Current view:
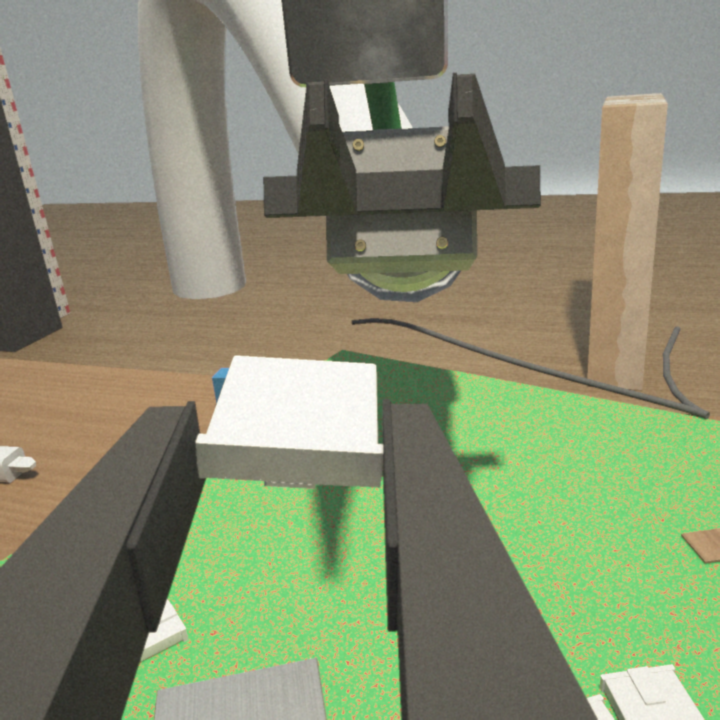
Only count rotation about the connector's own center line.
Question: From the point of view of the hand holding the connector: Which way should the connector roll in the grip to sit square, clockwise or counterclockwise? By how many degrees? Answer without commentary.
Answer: counterclockwise, 4.6°

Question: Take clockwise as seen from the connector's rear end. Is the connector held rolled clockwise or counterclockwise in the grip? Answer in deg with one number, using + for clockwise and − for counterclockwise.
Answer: 4.6

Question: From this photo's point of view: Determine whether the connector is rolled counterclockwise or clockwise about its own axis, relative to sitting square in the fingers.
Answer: clockwise

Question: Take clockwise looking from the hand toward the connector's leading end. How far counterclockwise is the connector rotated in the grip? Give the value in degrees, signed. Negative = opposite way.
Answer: -4.6

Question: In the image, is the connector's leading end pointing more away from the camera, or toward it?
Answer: away
